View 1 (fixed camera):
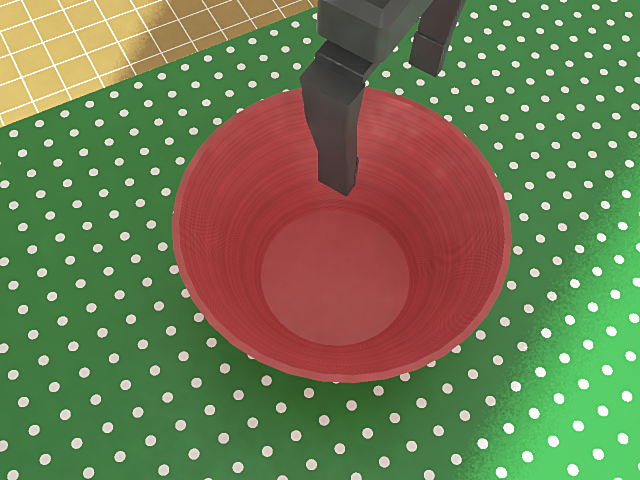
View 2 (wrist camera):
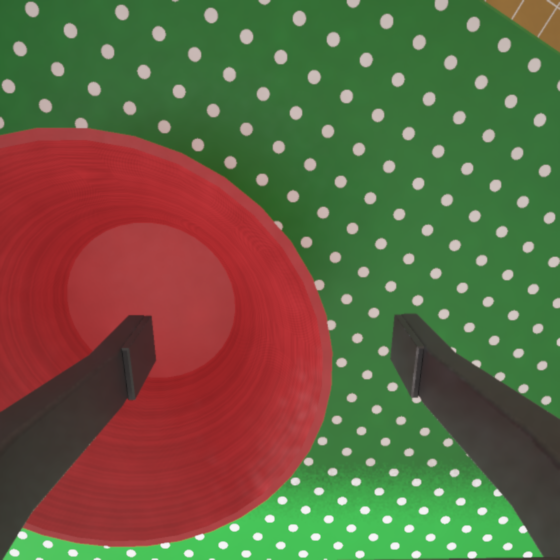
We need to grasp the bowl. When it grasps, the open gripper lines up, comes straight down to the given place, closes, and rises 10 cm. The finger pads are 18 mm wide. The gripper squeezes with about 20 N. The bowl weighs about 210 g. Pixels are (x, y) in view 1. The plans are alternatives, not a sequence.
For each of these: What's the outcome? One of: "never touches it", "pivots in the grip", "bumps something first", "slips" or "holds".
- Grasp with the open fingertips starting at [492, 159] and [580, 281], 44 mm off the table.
never touches it
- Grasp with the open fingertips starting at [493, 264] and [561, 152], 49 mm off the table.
bumps something first
